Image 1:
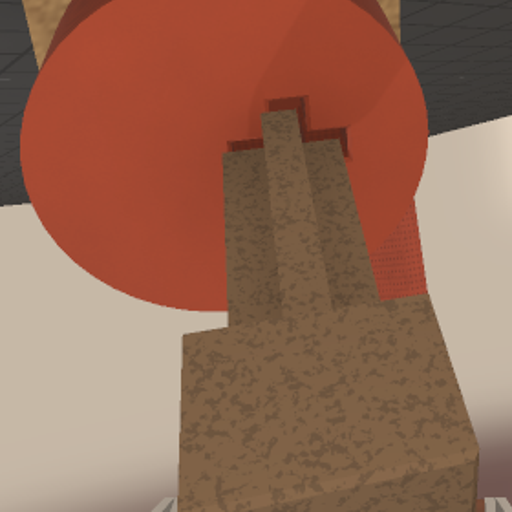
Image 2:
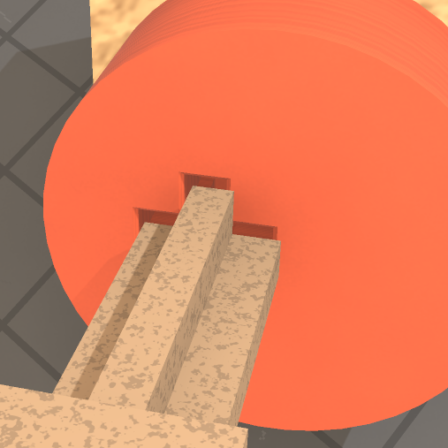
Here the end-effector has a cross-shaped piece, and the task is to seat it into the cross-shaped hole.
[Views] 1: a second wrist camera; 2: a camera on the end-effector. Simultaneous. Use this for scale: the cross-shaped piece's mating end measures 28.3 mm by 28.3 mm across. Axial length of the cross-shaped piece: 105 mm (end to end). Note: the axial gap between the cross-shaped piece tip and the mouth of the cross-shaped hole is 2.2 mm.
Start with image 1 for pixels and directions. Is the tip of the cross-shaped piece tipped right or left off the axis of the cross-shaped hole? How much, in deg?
0.5° right
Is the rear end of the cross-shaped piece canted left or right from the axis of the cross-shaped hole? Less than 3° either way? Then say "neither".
neither
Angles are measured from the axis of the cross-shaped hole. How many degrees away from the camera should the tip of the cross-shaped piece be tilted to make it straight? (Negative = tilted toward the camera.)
3.2°
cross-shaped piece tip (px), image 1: [282, 156]
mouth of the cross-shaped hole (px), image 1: [291, 151]
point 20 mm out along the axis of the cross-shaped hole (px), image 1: [299, 195]
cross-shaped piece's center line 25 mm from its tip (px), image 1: [291, 219]
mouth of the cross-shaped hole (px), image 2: [203, 238]
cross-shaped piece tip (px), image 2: [212, 246]
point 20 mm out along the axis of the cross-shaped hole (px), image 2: [180, 296]
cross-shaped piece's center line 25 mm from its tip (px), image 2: [184, 315]
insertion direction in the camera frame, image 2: [0.25, -0.45, 0.86]
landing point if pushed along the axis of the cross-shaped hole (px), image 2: [214, 240]
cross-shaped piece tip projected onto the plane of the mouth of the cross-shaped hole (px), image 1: [281, 152]
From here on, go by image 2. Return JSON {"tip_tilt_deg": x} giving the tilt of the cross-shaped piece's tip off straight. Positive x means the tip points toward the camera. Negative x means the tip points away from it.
{"tip_tilt_deg": -3.2}
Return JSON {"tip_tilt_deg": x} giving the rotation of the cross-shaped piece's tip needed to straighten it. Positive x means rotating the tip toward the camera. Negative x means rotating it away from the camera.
{"tip_tilt_deg": 3.2}
